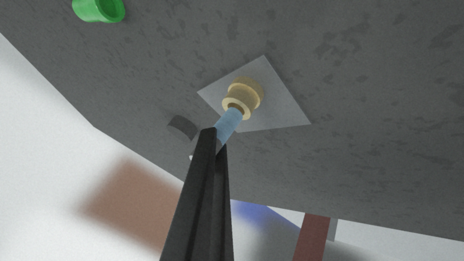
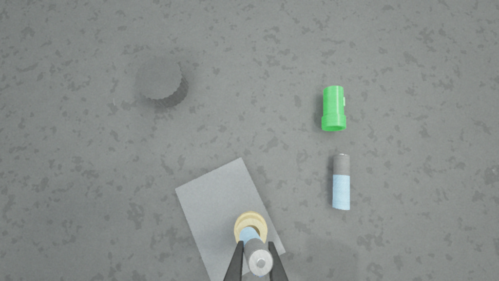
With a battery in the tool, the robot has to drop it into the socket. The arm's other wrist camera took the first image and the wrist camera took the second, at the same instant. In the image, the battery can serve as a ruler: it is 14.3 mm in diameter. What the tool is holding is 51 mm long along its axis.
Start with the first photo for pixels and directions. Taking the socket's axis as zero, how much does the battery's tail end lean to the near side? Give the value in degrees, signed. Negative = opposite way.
+6
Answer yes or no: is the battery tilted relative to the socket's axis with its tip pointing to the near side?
no
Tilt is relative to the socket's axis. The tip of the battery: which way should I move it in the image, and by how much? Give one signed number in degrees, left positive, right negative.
6°
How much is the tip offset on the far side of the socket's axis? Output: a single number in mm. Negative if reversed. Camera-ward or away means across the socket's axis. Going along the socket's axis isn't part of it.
+1.6
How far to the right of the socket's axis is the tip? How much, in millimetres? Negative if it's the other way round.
+1.5
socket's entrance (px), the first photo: [235, 109]
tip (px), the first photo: [235, 114]
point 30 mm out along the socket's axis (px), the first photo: [217, 139]
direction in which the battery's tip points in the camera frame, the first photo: [0.50, -0.68, 0.54]
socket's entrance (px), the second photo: [250, 234]
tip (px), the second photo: [248, 236]
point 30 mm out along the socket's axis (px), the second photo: [251, 248]
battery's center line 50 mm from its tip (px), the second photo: [260, 262]
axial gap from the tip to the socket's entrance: 3.0 mm
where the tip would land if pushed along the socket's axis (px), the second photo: [248, 235]
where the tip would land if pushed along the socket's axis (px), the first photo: [236, 111]
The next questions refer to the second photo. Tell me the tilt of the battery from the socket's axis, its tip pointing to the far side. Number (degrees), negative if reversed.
+1
